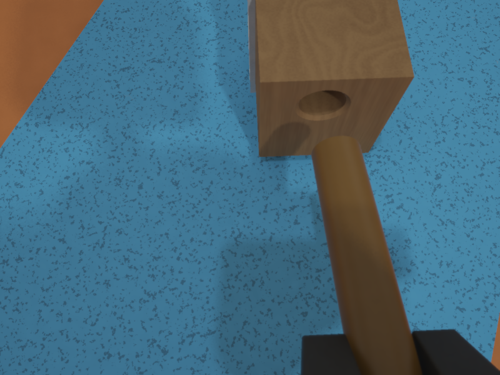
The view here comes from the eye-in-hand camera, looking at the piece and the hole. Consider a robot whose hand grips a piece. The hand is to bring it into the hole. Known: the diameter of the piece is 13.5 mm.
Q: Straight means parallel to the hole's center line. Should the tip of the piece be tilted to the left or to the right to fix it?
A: The tip should be tilted to the right.

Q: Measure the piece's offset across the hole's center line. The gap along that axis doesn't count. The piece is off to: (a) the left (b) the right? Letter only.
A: b

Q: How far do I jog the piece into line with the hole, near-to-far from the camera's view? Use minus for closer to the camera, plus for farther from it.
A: +12 mm

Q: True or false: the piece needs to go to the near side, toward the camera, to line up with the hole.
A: False

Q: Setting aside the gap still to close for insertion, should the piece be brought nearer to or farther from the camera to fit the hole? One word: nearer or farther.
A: farther

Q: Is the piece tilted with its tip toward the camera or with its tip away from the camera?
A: It's tilted 12.1° with its tip away from the camera.

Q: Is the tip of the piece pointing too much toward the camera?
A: No

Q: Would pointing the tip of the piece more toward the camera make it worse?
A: No
